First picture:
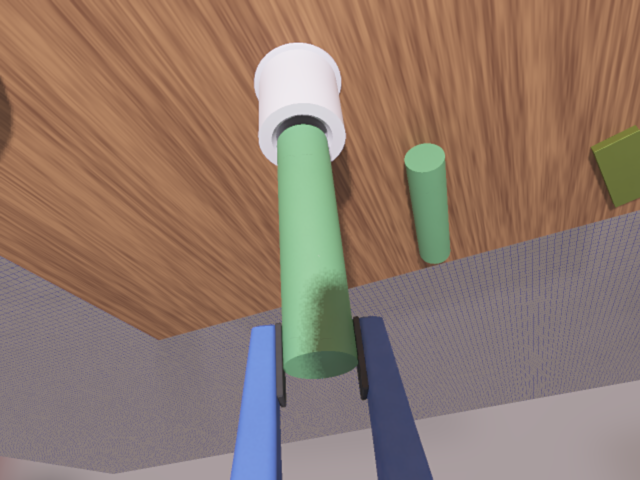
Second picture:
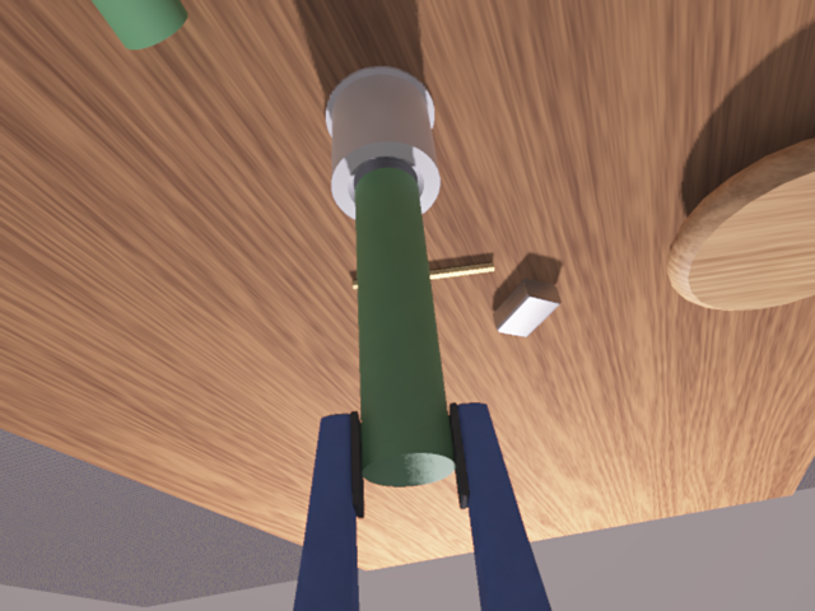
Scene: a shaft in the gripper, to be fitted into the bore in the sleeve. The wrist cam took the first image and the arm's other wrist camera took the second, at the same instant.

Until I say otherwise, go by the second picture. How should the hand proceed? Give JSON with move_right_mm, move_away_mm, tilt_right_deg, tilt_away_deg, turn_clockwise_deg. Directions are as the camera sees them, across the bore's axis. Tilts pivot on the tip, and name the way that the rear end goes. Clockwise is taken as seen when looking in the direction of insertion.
{"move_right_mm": -0.1, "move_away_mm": 0.2, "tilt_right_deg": 0, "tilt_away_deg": 0, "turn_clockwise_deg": 0}

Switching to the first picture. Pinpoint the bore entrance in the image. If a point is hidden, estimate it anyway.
[302, 139]

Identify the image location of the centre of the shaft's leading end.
[302, 145]

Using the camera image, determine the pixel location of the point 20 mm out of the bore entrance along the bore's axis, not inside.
[305, 177]

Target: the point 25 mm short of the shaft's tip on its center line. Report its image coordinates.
[306, 195]

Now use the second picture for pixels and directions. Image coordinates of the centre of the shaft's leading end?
[386, 193]

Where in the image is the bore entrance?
[386, 187]

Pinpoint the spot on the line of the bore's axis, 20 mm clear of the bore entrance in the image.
[389, 235]

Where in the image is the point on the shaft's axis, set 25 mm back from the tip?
[391, 256]

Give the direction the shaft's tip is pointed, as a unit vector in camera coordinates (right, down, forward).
[-0.08, -0.80, 0.60]

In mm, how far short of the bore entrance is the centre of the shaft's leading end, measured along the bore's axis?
3.1 mm

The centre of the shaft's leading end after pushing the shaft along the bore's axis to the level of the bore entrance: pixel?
[386, 186]

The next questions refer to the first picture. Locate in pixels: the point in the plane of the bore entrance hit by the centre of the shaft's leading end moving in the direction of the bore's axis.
[302, 140]

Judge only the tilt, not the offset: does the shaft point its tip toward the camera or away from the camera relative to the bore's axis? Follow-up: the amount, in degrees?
0°

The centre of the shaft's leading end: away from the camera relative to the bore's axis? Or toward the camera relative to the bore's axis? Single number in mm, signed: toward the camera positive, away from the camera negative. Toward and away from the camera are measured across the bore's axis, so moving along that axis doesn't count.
-0.2
